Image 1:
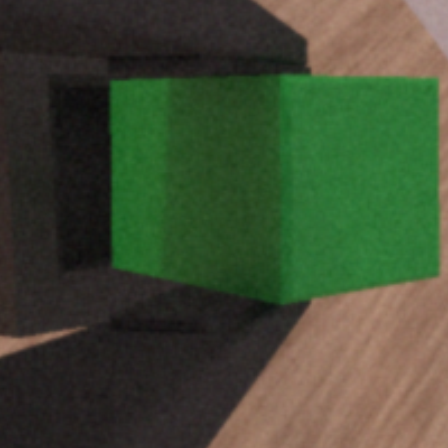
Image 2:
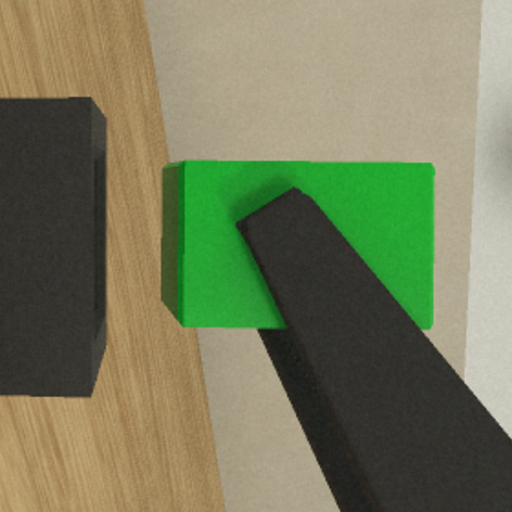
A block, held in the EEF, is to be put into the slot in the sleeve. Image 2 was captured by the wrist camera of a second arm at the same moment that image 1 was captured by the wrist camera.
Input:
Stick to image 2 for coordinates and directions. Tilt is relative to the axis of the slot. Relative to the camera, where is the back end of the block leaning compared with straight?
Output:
Away from the camera
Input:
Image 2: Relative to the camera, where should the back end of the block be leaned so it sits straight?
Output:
Toward the camera
